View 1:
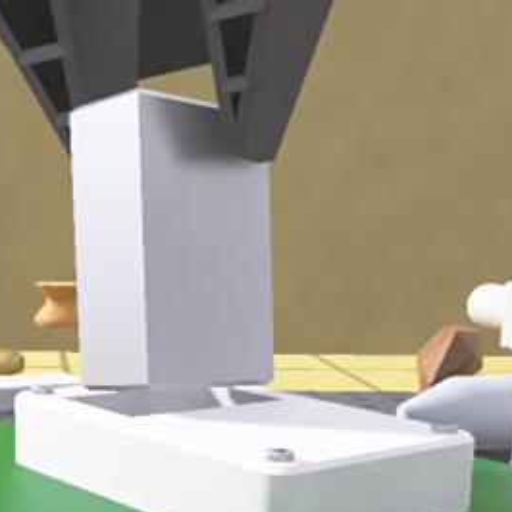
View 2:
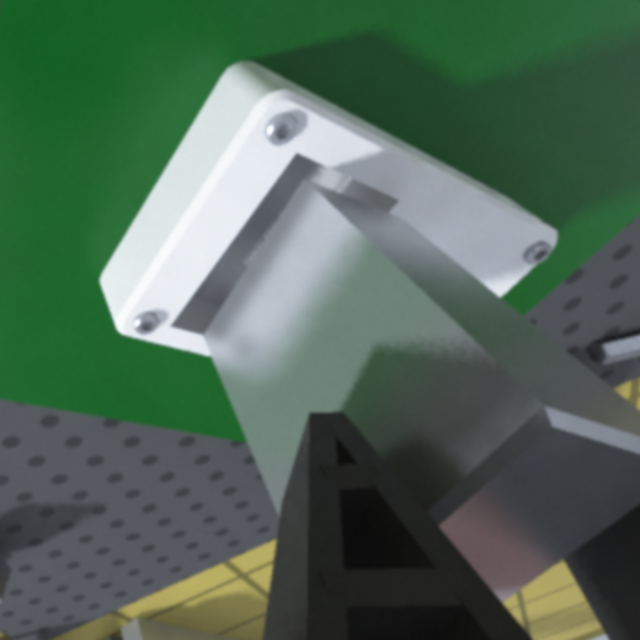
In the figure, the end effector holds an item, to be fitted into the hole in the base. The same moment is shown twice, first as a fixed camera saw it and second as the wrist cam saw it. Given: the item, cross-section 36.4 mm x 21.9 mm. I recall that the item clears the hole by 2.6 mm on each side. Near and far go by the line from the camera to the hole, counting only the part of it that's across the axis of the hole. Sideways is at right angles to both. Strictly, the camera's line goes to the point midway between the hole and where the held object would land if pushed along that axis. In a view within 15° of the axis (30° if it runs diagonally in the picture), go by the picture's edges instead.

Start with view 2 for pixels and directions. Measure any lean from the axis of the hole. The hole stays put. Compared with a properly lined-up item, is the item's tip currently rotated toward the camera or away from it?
The tip is rotated 9° away from the camera.

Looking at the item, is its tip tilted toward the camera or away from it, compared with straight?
away

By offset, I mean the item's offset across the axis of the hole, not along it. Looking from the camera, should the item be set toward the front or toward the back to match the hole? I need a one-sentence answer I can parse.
It should be set toward the front.

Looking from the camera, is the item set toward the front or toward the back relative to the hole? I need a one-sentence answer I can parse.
It is set toward the back.

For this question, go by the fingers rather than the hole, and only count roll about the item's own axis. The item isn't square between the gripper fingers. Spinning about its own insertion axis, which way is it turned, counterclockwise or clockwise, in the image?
clockwise

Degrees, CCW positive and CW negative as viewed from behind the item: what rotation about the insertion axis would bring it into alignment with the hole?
-3°

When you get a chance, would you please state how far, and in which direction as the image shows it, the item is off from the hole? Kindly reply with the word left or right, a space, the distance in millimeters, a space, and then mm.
right 1 mm
